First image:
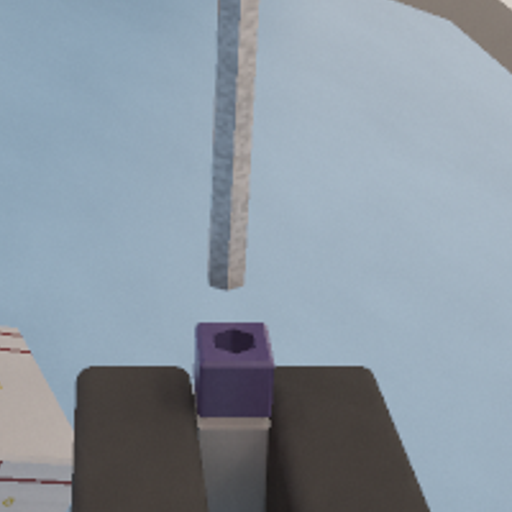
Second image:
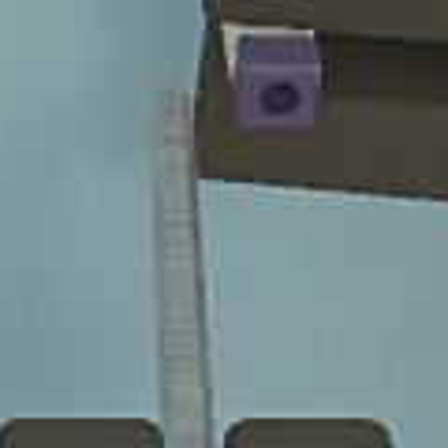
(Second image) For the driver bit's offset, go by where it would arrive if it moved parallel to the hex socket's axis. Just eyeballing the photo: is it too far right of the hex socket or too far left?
It's too far left.

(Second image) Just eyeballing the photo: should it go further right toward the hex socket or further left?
It should go further right.

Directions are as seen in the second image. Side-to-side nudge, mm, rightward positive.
9 mm

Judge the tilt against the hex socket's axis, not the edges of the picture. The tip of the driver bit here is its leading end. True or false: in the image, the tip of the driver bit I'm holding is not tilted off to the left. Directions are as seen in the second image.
True

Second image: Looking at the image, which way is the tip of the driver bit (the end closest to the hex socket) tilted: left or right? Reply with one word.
right

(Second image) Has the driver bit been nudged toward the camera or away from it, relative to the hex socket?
Toward it

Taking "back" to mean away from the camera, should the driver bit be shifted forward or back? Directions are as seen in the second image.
back
